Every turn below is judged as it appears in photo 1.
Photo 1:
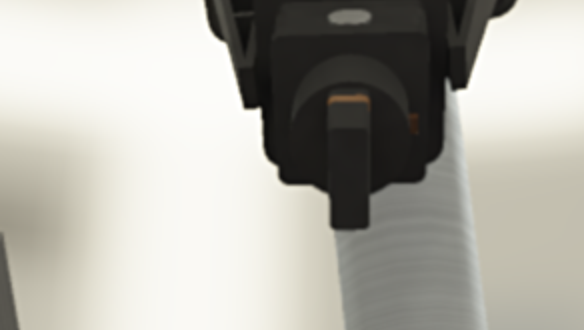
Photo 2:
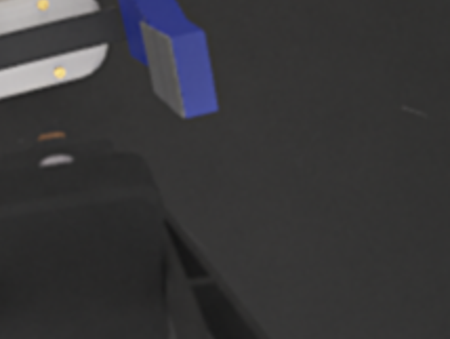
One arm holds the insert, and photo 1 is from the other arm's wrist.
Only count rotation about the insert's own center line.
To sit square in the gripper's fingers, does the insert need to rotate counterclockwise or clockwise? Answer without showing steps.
Counterclockwise
